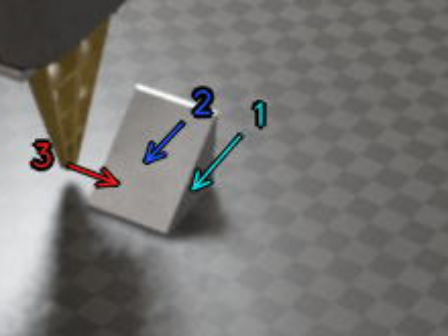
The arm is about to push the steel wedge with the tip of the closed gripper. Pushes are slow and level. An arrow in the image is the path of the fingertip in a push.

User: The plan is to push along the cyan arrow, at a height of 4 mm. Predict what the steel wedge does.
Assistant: It slides, and turns clockwise by about 45° (seen from above).
